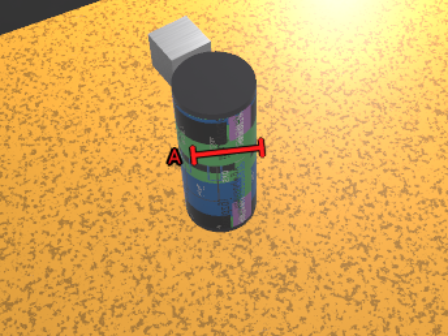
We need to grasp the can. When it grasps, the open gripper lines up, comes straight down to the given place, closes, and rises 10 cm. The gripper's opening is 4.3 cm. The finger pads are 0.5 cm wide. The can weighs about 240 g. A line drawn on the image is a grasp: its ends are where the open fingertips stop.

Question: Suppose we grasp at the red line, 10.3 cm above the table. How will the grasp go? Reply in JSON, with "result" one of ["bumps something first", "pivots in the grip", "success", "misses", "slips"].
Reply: {"result": "misses"}
